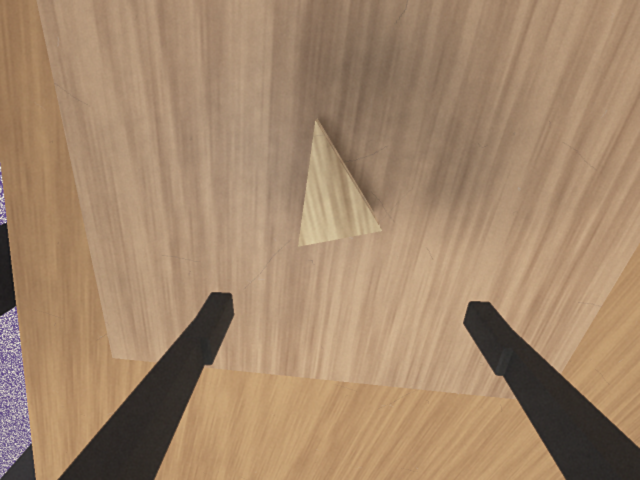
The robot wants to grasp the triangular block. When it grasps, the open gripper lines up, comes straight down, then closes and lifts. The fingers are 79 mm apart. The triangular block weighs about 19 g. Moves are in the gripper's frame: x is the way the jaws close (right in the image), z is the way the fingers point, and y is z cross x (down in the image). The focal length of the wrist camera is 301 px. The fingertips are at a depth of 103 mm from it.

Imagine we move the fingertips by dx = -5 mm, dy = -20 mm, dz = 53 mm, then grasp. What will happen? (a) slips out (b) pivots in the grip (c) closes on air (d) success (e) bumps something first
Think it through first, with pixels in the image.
Open fingertips: [251, 202] and [417, 207]
Their height above the table: 24 mm
Way in: clear.
The fingers overlap it by 4 mm from their tips.
Width at the pads: 32 mm
Once gripped, the pads press on it about 20° from head-on.
Weight: about 19 g
Center of mass: [331, 195], 3 mm horizontally from the middle of where it's gripped
The pads can hold that.
Answer: d

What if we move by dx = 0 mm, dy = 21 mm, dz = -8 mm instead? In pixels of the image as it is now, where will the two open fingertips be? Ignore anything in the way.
[232, 368] and [460, 376]

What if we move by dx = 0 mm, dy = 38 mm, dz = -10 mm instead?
[235, 406] and [453, 415]

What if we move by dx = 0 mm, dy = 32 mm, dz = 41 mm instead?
[261, 308] and [417, 314]
